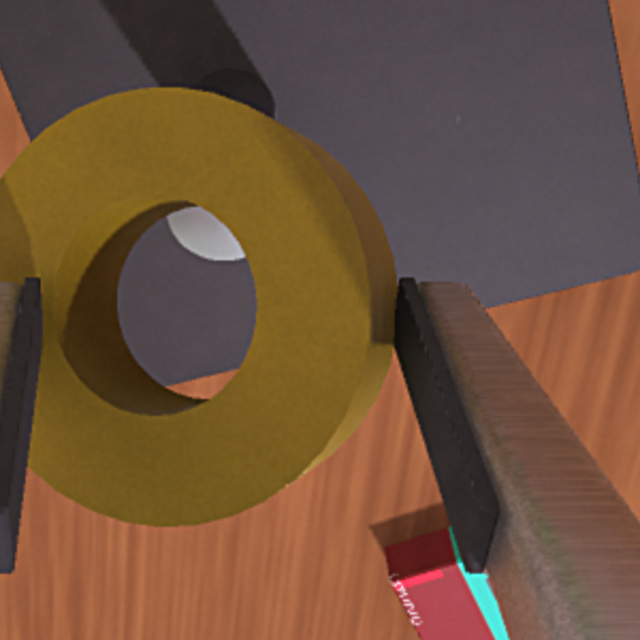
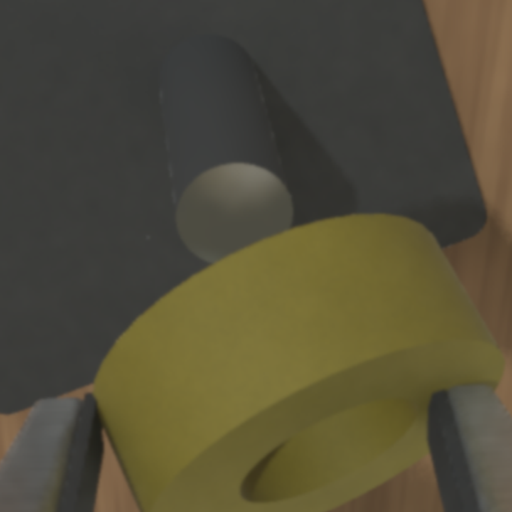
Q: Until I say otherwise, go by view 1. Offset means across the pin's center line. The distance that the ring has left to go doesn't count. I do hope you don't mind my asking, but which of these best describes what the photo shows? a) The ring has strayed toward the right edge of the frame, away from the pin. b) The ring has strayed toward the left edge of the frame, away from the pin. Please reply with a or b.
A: b

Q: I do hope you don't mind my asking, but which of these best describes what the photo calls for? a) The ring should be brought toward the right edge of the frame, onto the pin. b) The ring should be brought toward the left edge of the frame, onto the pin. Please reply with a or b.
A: a

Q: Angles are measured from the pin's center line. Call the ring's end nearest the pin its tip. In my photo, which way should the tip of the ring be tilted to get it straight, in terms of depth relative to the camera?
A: Toward the camera

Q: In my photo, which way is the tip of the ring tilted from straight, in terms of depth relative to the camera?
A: Away from the camera

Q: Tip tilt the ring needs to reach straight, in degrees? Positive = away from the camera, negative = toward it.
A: -26.0°

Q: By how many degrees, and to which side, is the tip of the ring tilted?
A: 19.0° to the right

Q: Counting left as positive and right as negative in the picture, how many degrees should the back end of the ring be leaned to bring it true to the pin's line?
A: -19.0°

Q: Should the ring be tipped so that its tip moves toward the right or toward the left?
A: Its tip should move toward the left.
